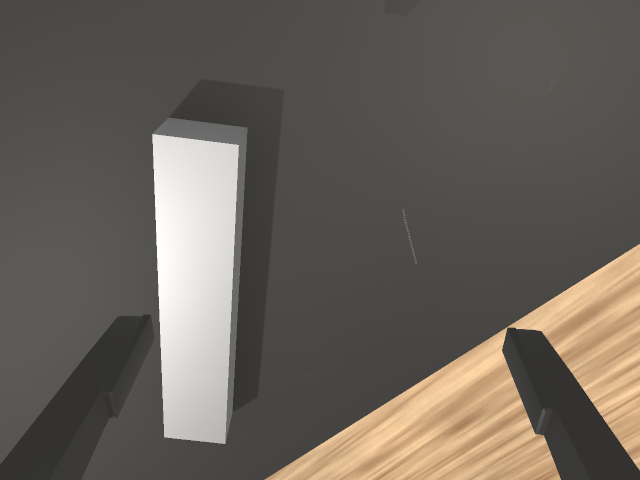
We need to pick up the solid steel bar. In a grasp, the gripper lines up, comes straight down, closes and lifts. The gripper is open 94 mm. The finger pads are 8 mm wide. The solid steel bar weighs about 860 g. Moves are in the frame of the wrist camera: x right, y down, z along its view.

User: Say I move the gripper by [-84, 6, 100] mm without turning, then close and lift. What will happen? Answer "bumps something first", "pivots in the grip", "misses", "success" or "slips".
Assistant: success

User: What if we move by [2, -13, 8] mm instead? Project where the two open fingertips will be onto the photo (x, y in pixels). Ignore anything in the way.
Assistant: [168, 275] and [500, 286]

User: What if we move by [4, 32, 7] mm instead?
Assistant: [175, 435] and [509, 448]
